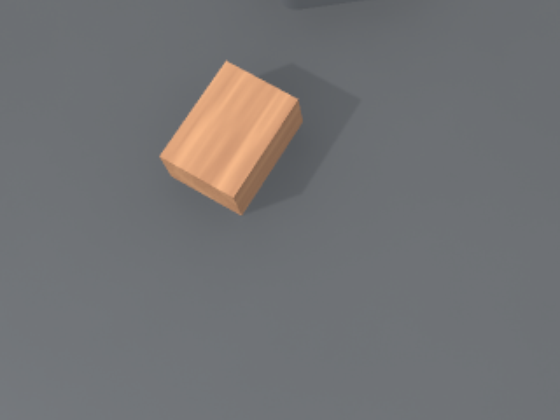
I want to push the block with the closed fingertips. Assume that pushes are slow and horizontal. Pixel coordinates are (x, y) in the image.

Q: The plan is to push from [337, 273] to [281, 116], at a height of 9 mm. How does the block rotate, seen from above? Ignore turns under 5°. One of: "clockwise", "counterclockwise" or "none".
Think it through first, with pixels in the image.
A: In the image, it goes mostly up.
The center of mass is at [233, 138].
The push's line passes right of the center of mass.
Pushing up, right of the center of mass, turns it counterclockwise.
Answer: counterclockwise
